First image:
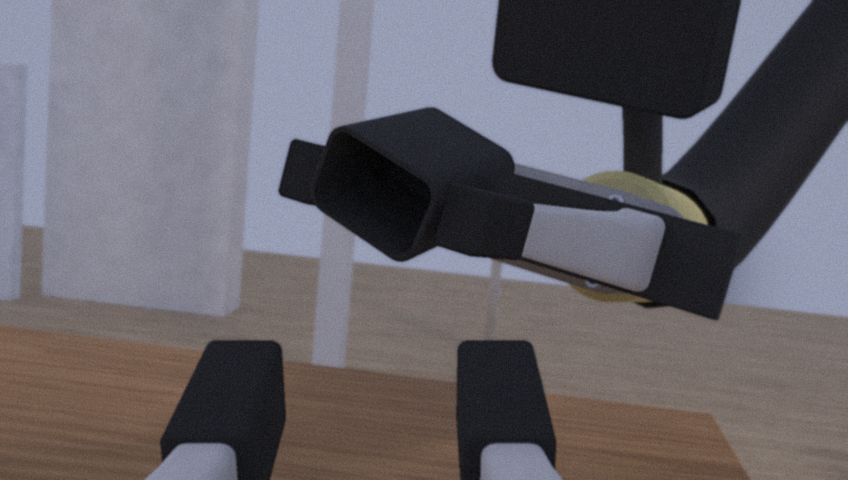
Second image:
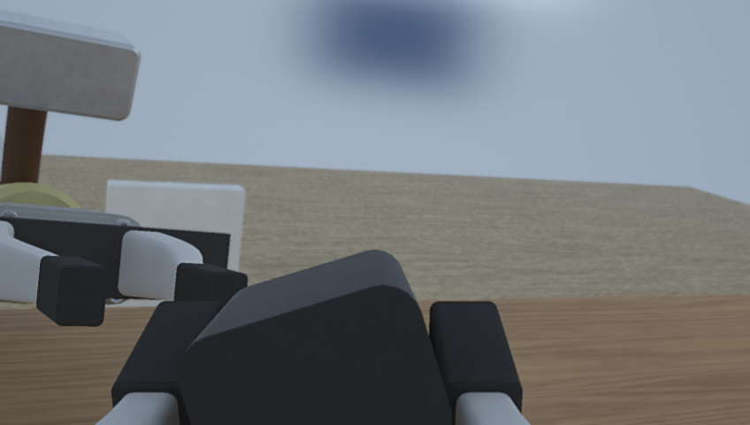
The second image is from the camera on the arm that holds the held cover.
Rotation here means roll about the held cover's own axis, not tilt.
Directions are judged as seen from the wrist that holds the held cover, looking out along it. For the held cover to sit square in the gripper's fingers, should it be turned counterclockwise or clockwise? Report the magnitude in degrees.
16.7° clockwise
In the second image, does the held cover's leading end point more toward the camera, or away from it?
away
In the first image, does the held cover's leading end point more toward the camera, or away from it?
toward
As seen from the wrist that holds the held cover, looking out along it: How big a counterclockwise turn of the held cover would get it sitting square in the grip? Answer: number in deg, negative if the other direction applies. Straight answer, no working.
-16.7
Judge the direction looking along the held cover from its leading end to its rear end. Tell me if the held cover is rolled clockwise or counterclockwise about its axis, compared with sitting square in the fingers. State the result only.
clockwise
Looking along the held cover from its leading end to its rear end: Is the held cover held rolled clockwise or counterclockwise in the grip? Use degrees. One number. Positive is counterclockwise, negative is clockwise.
-16.7
